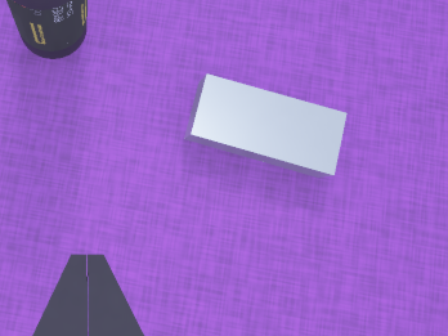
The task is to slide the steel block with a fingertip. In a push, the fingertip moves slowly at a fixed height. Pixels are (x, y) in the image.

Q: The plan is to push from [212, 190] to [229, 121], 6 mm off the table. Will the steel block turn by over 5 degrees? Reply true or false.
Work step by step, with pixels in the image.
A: In the image, it goes mostly up.
The center of mass is at [263, 126].
The push's line passes left of the center of mass.
Pushing up, left of the center of mass, turns it clockwise.
Answer: true
